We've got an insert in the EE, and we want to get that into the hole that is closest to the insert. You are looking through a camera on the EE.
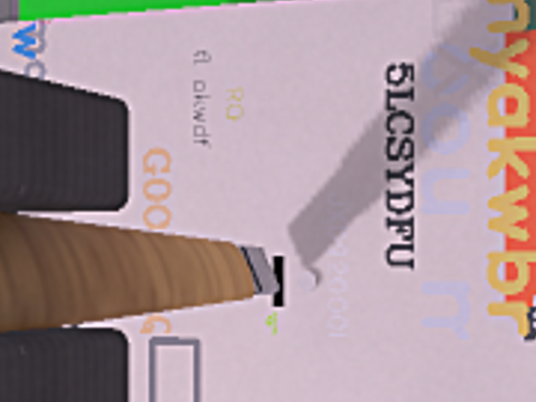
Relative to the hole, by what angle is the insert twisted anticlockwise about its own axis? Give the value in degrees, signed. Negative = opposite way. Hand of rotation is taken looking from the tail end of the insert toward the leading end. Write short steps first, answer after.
Across its leading end, its midline runs from (258, 248) to (277, 291)
Matched to the hole, that would run from (267, 246) to (267, 294)
So it's rolled about 26° anticlockwise
Final answer: 26
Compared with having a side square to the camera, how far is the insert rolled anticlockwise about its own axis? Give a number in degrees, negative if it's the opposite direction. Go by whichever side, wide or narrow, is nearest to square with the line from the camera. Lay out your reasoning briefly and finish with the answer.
Across its leading end, its midline runs from (258, 248) to (277, 291)
Square to the camera, that would run from (267, 246) to (267, 294)
So it's rolled about 26° anticlockwise
Final answer: 26
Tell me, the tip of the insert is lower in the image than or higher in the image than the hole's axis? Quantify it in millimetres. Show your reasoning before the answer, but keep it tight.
Leading end at (267, 270), hole at (277, 281)
Gap along the axis ≈ 2.0 mm
Pushed straight in, it lands at (278, 270)
Its miss has a component of 11.1 px toward the top of the picture
Scale that way ≈ 10.09 px/mm
Offset = 11.1 / 10.09 = 1.1 mm
Final answer: 1.1 mm higher
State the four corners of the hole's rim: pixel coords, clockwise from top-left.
(271, 255), (284, 255), (284, 307), (271, 307)
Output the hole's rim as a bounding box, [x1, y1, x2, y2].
[271, 255, 284, 307]
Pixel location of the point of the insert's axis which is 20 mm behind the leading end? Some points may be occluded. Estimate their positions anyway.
(137, 270)
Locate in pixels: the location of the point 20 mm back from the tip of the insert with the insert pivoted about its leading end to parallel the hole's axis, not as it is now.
(137, 270)
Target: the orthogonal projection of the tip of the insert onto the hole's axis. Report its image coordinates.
(267, 281)
